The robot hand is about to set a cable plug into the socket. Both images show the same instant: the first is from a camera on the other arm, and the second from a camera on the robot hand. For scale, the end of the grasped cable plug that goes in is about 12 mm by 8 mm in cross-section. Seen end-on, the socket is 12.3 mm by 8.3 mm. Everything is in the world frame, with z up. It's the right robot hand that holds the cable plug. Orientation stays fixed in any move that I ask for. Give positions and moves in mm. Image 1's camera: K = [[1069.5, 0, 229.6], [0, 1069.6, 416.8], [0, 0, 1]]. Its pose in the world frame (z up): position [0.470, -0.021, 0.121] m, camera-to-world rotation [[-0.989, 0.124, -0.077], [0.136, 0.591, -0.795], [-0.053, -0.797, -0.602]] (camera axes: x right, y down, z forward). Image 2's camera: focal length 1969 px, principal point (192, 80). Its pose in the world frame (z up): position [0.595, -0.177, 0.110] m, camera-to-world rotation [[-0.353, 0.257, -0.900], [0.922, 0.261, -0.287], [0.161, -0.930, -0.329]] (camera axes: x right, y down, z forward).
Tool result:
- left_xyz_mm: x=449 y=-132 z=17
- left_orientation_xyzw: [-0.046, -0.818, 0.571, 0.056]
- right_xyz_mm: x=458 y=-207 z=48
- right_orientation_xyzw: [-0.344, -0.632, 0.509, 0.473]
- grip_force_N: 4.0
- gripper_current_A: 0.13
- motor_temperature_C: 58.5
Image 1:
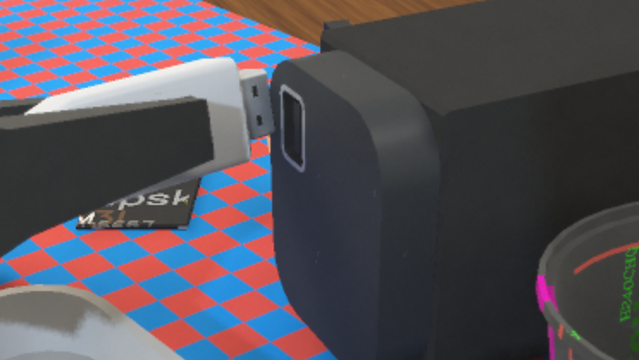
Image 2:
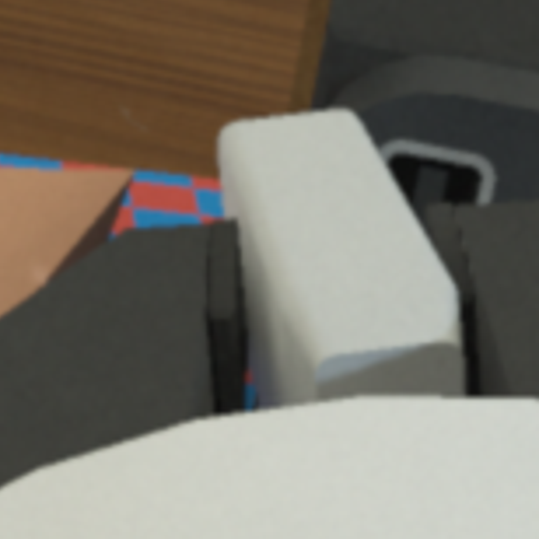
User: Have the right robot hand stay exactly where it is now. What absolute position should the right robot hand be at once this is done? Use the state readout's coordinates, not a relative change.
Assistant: x=458 y=-207 z=48
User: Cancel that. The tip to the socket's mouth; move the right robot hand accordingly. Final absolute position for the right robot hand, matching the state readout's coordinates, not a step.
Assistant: x=454 y=-195 z=47
